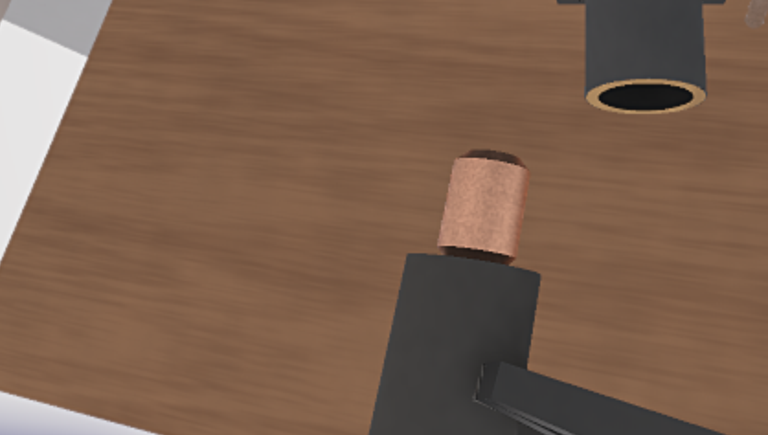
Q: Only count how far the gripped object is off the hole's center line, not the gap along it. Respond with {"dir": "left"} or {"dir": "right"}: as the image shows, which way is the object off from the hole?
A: {"dir": "left"}

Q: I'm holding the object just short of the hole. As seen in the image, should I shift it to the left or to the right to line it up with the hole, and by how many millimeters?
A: To the right, 18.2 mm

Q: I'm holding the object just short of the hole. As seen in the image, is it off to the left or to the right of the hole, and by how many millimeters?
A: To the left, 18.2 mm

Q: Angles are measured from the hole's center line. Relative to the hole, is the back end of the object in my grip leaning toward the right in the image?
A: No

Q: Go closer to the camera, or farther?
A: Closer.
